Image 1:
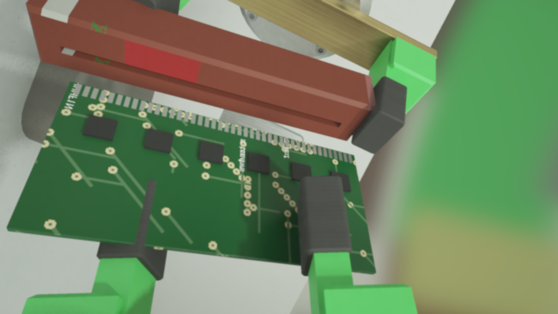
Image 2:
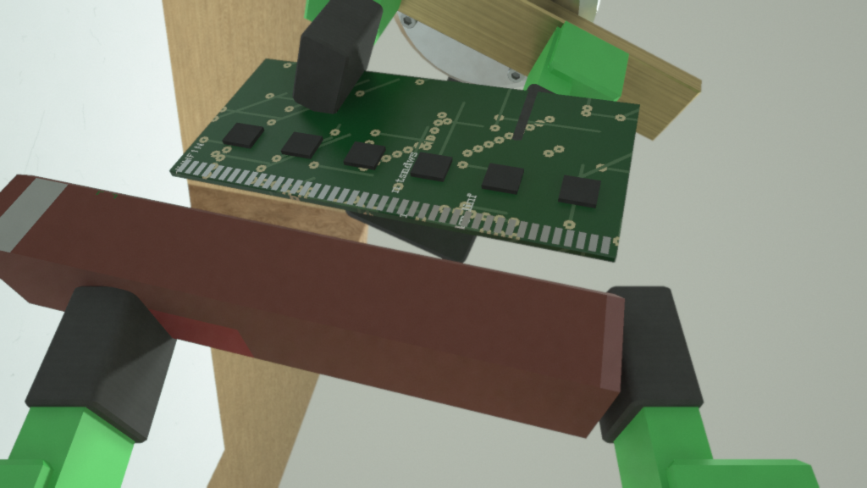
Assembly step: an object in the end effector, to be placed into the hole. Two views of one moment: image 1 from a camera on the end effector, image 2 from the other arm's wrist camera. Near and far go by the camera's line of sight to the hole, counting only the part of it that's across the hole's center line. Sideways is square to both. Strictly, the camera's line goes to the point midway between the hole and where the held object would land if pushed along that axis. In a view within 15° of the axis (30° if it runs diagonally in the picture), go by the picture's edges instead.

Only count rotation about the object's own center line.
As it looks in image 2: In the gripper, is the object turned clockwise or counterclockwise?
counterclockwise
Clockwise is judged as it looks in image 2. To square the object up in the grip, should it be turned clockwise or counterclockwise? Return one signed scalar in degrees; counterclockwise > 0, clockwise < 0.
-24
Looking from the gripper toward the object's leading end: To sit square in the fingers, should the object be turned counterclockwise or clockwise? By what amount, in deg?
counterclockwise, 24 degrees
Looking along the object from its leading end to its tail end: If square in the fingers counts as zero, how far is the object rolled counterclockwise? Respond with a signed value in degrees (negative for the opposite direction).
24
